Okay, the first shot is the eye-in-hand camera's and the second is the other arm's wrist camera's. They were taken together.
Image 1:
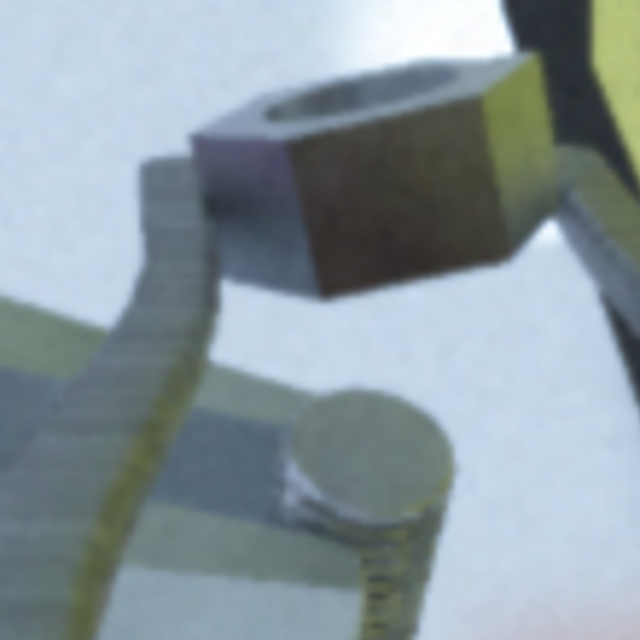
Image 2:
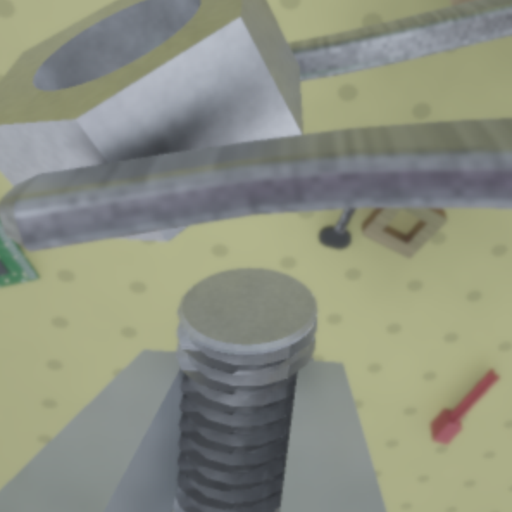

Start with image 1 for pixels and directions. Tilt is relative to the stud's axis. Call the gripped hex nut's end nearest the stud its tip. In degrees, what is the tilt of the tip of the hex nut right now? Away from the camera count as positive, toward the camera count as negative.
-24°

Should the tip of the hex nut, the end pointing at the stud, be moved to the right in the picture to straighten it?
No

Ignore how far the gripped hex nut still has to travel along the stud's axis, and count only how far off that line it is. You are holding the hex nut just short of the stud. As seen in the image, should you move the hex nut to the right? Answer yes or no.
Yes

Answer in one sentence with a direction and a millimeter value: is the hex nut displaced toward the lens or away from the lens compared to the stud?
It is displaced 7 mm away from the lens.

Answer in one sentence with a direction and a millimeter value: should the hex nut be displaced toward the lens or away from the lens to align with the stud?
It should be displaced 7 mm toward the lens.

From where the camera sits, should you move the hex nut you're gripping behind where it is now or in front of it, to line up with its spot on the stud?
In front
